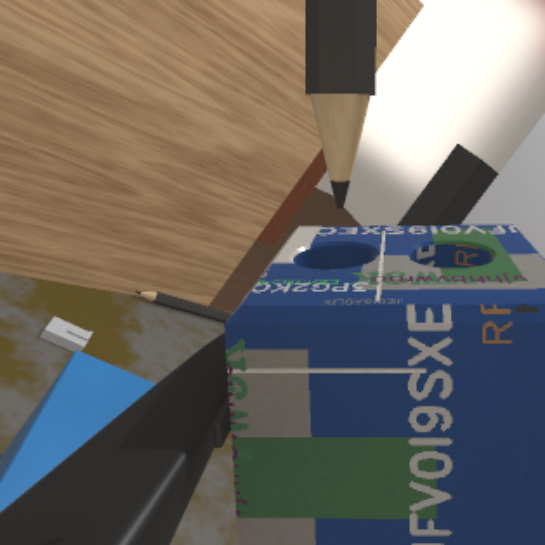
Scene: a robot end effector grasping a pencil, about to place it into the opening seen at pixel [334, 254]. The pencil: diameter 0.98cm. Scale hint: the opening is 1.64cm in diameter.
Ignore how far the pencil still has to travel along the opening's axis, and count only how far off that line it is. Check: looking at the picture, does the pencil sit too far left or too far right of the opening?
Too far right
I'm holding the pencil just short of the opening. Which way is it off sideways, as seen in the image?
Right.
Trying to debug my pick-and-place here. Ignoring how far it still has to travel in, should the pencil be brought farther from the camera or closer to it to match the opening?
Farther
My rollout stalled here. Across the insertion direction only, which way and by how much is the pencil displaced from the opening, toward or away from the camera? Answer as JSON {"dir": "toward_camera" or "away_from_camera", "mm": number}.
{"dir": "toward_camera", "mm": 27.2}
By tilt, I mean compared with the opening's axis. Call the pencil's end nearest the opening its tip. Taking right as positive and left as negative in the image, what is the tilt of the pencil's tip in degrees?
-2°
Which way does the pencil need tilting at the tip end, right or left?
Right
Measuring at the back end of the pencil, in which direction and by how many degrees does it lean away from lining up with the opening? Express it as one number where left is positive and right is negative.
-2°
